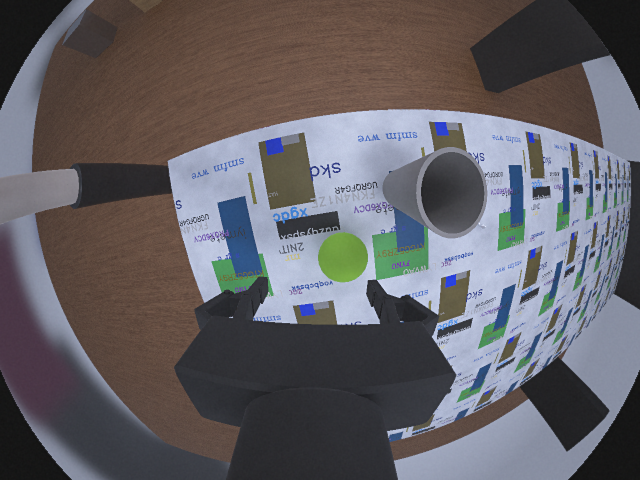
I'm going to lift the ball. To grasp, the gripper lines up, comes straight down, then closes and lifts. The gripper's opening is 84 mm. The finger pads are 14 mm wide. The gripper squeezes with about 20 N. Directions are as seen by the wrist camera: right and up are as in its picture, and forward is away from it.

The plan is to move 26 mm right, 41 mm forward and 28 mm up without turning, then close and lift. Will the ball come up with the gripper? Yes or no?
Yes

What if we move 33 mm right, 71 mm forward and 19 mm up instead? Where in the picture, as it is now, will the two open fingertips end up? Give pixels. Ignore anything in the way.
(310, 255) and (381, 257)

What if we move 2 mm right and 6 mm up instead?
(270, 277) and (369, 280)

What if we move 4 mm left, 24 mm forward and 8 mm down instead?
(269, 287) and (356, 290)
